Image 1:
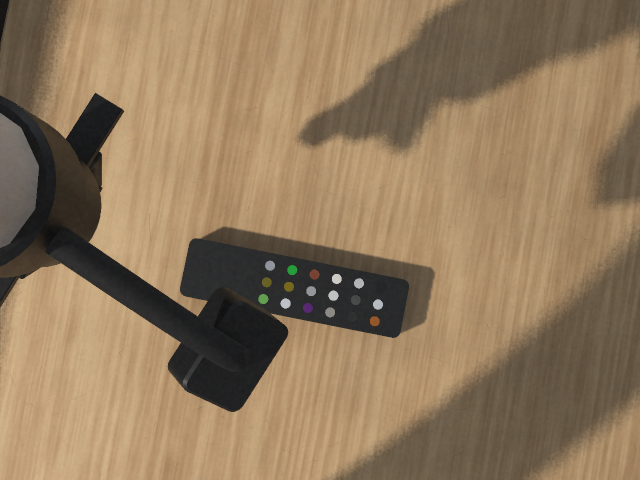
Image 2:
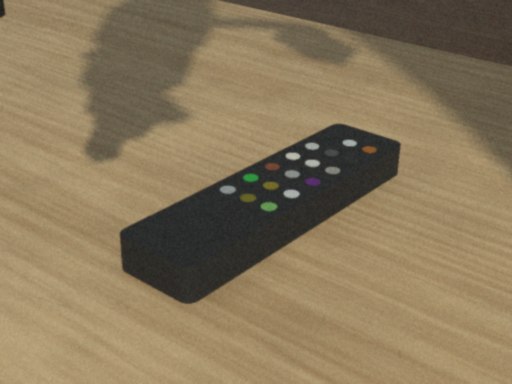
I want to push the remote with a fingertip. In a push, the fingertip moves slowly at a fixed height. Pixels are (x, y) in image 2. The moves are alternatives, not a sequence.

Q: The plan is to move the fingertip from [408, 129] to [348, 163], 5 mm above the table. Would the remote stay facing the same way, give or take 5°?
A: Yes

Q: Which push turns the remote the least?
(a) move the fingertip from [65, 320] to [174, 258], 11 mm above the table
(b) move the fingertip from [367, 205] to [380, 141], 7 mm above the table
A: (a)

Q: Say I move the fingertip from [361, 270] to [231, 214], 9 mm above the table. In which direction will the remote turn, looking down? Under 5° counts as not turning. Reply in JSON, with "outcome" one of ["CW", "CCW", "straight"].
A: {"outcome": "CW"}

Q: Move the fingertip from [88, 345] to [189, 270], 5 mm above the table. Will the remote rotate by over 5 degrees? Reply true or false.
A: false

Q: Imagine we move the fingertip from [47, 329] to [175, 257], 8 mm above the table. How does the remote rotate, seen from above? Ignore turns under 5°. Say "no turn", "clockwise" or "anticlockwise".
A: no turn

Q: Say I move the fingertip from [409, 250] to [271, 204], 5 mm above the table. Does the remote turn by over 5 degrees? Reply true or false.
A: false
